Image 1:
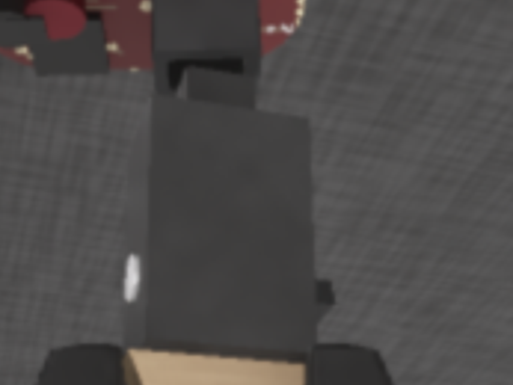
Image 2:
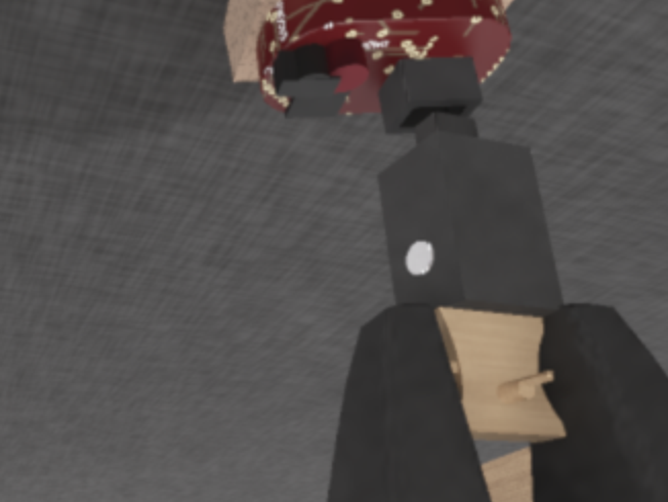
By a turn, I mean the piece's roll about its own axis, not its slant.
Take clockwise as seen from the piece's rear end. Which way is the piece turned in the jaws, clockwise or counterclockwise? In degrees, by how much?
clockwise, 14.8 degrees
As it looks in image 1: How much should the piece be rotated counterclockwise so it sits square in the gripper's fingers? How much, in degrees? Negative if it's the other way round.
14.8
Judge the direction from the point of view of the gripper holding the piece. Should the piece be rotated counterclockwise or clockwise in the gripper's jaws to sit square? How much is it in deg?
counterclockwise, 14.8 degrees
